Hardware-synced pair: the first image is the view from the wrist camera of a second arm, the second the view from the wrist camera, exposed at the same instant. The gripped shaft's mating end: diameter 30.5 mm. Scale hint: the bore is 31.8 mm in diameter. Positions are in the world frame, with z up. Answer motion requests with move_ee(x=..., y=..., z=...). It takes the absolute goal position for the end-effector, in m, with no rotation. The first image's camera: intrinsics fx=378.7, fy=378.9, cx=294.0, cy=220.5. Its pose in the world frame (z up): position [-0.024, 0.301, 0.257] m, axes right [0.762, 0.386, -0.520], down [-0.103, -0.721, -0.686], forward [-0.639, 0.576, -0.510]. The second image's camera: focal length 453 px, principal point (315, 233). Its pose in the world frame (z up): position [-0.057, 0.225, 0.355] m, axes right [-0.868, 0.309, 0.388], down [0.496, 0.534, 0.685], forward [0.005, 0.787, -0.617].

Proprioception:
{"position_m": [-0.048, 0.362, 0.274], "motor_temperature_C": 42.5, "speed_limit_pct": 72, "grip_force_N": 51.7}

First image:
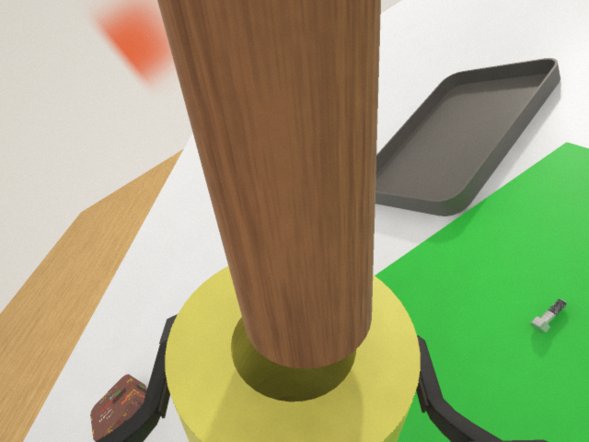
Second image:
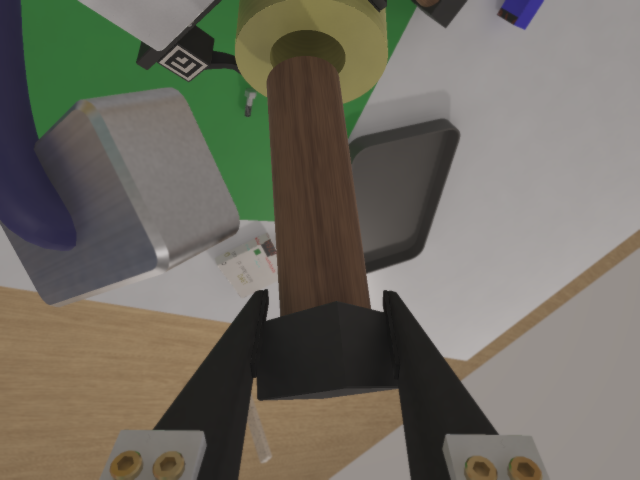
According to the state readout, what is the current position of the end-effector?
[-0.048, 0.362, 0.274]
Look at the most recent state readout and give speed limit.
72%
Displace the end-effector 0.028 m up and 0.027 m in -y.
move_ee(x=-0.048, y=0.335, z=0.302)
